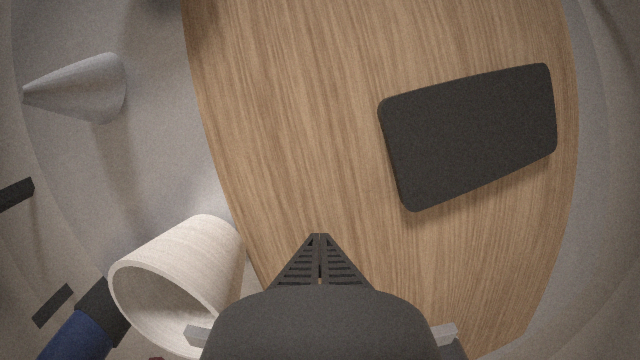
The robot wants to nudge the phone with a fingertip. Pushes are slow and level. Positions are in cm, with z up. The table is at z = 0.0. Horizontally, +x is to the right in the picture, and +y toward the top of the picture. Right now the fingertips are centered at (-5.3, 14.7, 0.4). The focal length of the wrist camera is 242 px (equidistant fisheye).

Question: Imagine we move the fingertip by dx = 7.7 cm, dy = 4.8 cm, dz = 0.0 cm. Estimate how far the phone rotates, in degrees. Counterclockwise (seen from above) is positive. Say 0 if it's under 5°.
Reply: 0

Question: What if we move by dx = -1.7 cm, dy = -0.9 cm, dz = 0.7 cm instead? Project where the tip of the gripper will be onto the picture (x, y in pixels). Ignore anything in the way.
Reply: (293, 256)

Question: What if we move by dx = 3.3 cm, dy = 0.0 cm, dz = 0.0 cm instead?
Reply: (368, 238)

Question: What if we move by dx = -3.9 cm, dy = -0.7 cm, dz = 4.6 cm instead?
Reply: (246, 292)

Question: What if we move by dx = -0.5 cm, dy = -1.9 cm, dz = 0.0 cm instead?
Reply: (312, 262)

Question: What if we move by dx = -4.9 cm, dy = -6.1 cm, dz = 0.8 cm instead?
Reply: (257, 307)
